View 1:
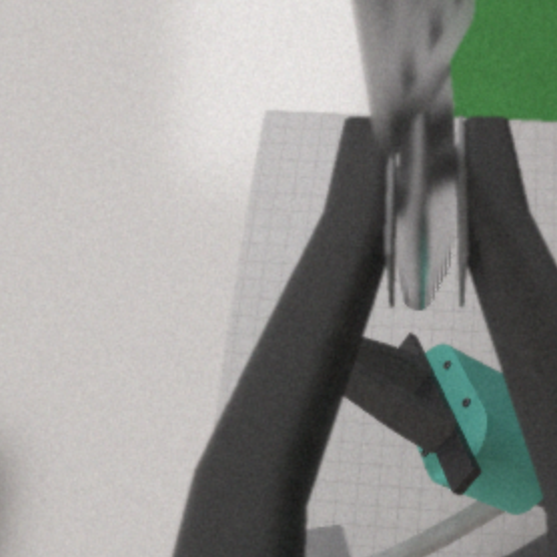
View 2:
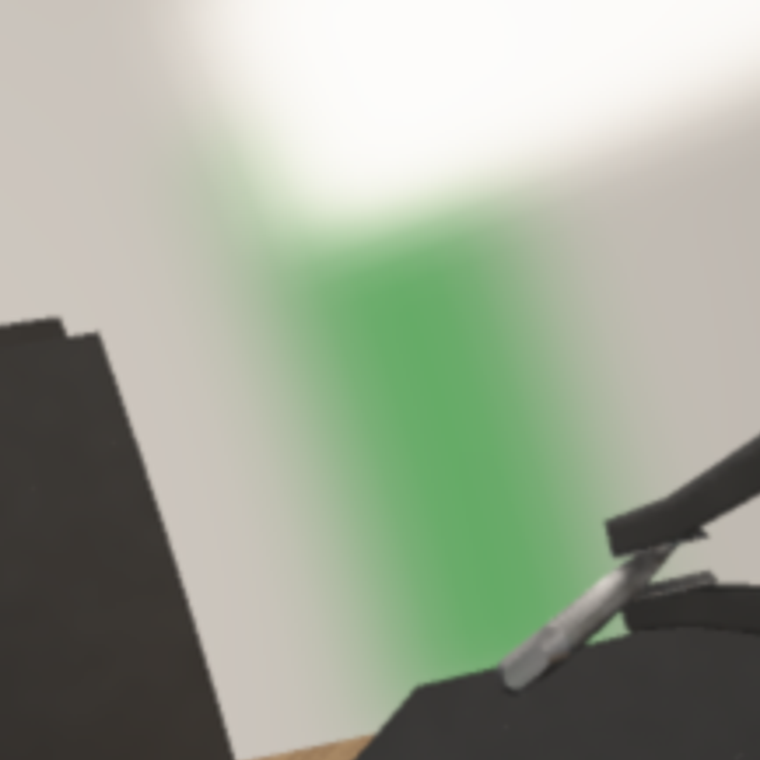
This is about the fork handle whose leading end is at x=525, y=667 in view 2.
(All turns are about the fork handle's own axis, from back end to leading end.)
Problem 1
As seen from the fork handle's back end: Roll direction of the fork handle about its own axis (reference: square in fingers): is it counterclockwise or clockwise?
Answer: clockwise

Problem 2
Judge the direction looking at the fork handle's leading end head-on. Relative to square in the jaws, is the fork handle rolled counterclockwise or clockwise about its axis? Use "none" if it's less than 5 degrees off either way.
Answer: counterclockwise

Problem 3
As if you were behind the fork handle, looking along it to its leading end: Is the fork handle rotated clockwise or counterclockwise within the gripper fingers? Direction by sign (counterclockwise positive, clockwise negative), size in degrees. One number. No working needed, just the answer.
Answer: -28

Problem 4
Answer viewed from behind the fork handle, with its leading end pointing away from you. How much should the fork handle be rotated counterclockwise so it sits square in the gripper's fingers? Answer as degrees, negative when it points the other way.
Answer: 28
